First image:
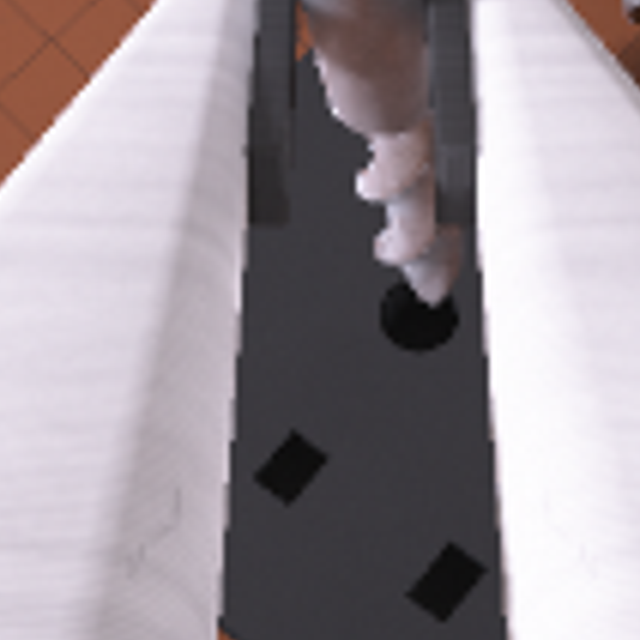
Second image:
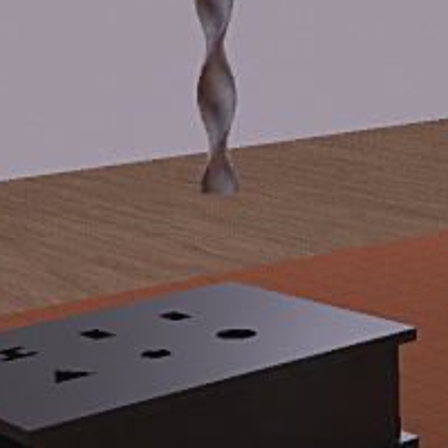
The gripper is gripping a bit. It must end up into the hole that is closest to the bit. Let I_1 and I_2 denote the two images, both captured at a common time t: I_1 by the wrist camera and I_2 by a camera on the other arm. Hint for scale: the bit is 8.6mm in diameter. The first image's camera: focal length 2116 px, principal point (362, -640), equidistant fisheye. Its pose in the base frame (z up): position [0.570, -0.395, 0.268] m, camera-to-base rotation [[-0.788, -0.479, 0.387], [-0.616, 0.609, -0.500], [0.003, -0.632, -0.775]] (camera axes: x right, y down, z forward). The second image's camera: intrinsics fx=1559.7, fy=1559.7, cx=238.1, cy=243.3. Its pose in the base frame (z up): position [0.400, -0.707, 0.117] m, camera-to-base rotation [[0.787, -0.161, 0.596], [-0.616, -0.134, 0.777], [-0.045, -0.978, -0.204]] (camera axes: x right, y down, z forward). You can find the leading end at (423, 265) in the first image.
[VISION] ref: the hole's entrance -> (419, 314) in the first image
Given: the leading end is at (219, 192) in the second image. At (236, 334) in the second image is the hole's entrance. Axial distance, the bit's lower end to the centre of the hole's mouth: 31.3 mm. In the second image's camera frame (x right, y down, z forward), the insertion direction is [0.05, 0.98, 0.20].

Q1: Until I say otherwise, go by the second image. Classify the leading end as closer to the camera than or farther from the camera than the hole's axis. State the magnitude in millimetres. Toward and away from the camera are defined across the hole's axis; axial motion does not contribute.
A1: Farther, 1.1 mm
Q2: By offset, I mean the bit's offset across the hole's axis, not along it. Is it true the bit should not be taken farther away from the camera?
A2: Yes
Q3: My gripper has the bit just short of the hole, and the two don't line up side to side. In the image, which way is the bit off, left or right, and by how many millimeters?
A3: Left, 2.1 mm
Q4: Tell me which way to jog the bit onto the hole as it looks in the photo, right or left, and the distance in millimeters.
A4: Right, 2.1 millimeters
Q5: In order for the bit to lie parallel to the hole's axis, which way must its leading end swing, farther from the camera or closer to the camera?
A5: Farther
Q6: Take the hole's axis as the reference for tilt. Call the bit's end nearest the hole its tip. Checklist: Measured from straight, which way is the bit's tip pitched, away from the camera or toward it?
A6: The tip is pitched 5° toward the camera.
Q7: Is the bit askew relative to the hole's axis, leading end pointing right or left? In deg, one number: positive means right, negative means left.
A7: -1
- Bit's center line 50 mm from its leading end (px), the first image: (388, 108)
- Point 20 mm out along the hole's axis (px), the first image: (424, 271)
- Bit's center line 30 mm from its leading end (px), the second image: (215, 52)
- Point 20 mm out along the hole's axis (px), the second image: (231, 244)
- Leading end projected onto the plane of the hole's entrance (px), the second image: (226, 333)
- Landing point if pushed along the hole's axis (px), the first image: (414, 334)
